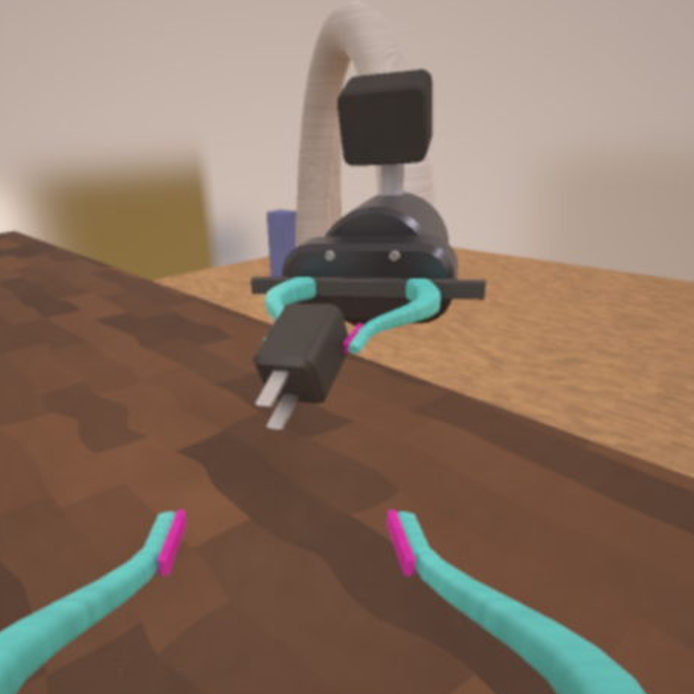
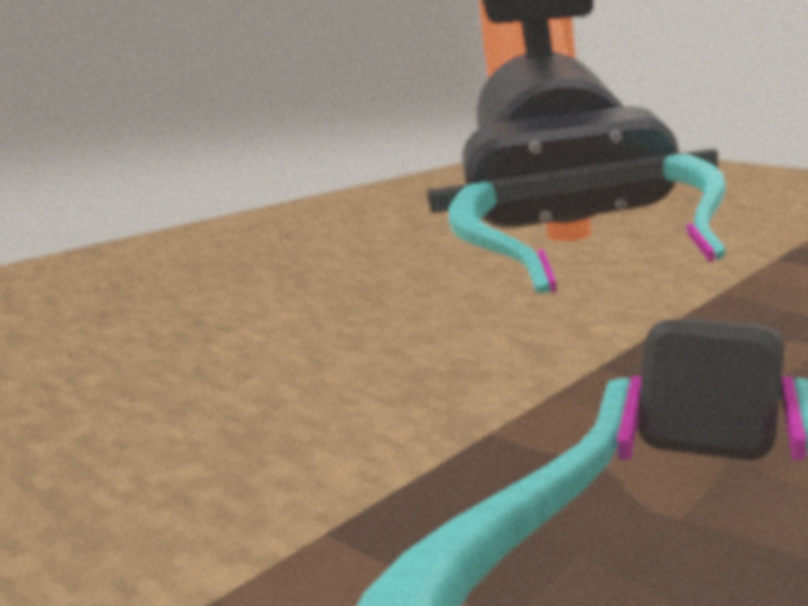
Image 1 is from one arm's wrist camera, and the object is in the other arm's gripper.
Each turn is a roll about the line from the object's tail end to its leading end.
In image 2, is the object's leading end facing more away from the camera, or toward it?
away

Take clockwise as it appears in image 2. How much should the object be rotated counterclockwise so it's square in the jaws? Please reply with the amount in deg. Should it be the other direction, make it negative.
6

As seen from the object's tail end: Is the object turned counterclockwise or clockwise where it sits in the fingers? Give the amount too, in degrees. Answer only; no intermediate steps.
clockwise, 6°

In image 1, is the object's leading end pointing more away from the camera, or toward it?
toward
